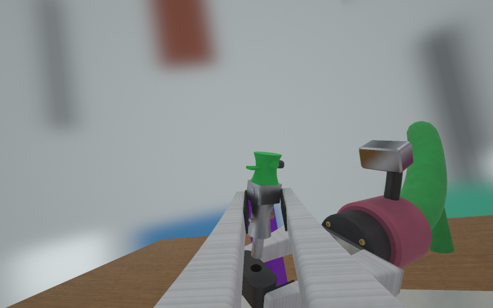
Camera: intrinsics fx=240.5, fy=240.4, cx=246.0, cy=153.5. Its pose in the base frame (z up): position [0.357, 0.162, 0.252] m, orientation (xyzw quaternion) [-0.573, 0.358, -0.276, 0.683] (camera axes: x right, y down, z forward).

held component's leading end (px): (256, 256)
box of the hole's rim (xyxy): [250, 264, 261, 271]
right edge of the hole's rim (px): (261, 267)
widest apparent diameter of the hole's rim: 11 px
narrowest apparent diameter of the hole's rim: 8 px
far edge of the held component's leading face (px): (256, 253)
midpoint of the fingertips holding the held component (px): (264, 199)
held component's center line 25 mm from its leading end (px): (260, 217)
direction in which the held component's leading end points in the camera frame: [-0.10, 0.99, 0.10]
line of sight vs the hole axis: 52°
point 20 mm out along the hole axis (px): (255, 240)
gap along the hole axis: 12.4 mm
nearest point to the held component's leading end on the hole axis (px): (256, 251)
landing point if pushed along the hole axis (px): (256, 273)
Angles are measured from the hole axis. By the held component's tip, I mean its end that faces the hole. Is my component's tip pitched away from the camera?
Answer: No.
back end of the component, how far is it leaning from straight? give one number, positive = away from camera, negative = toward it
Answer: +7°
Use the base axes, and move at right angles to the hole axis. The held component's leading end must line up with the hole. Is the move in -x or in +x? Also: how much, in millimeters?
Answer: 3.8 mm +x
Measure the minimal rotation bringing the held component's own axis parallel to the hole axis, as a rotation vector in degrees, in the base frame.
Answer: [-1, -9, -3]
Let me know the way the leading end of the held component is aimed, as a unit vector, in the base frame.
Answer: [-0.01, 0.33, -0.95]
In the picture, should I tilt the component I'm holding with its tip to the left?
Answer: No
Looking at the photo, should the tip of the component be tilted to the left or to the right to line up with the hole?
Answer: To the right.
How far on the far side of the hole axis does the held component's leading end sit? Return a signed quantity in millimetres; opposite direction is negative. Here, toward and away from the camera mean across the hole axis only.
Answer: -4.9
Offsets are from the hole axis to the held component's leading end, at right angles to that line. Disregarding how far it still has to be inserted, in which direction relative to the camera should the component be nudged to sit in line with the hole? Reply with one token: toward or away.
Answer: away
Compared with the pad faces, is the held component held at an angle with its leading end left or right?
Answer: left
